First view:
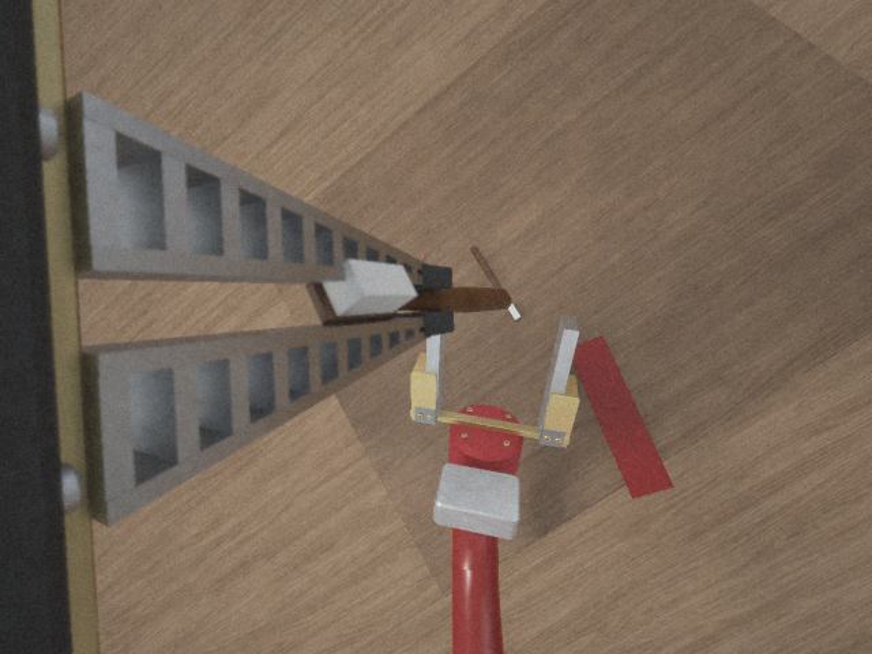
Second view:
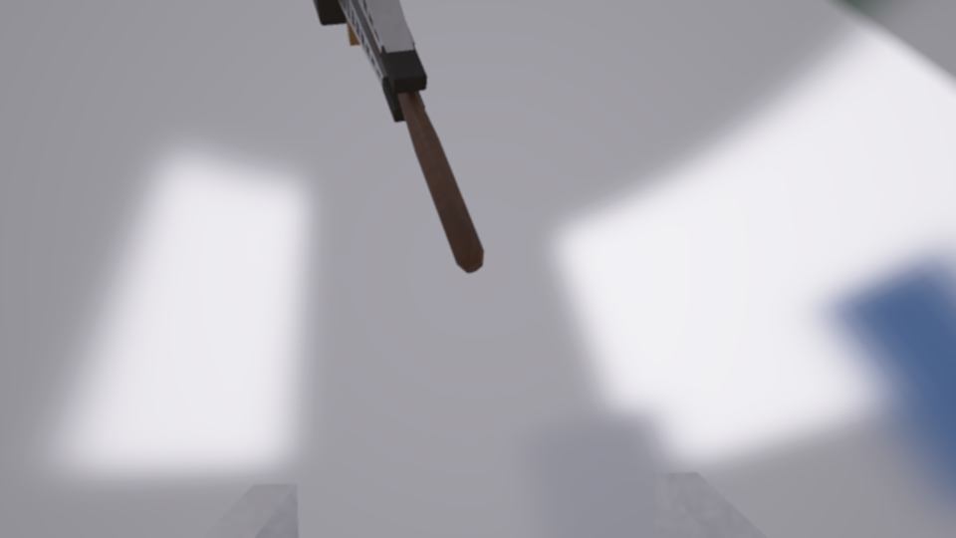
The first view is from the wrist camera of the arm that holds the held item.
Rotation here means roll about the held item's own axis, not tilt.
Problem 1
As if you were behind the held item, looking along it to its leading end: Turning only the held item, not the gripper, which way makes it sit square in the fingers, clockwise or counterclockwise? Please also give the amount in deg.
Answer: 28 degrees clockwise

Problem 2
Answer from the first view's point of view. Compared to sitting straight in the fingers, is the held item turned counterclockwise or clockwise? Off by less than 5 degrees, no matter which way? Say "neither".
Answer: Counterclockwise

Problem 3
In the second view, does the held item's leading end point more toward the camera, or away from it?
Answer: Toward
